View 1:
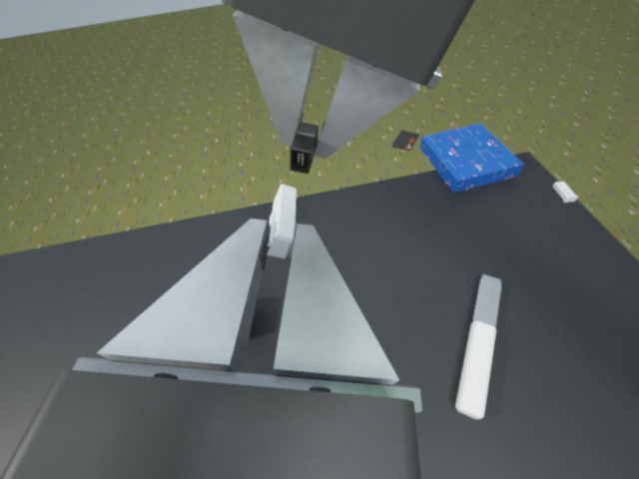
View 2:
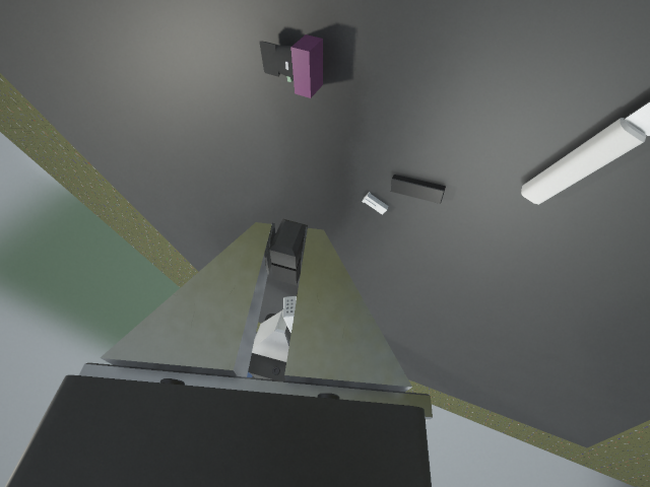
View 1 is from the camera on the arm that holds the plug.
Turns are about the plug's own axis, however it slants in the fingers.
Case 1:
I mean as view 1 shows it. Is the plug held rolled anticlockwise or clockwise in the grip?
Clockwise
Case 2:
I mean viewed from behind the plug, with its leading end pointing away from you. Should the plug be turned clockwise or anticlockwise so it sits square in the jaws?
Anticlockwise
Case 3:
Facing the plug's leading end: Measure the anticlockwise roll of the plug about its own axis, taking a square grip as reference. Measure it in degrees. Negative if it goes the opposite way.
19
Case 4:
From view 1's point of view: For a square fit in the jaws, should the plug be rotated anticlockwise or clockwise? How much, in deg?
Anticlockwise, 19°
